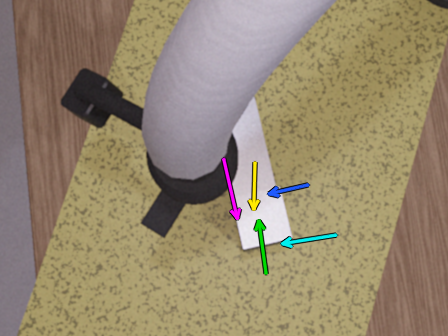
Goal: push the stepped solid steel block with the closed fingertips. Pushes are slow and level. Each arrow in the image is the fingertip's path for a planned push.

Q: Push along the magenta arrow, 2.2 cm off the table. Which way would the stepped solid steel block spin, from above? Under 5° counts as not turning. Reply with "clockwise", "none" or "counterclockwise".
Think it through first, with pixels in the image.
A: The push goes from [223, 159] to [237, 218].
In the image, it goes mostly down.
The center of mass is at [254, 195].
The push's line passes left of the center of mass.
Pushing down, left of the center of mass, turns it counterclockwise.
Answer: counterclockwise
